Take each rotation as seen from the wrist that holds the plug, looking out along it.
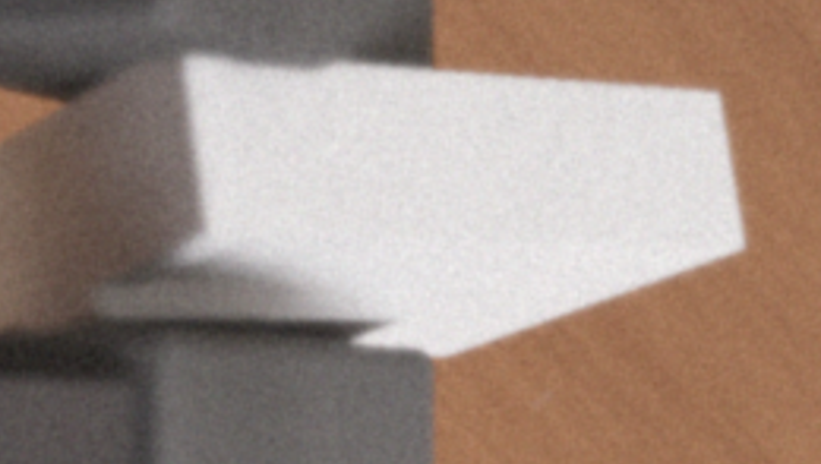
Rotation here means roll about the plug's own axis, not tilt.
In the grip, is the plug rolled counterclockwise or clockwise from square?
counterclockwise
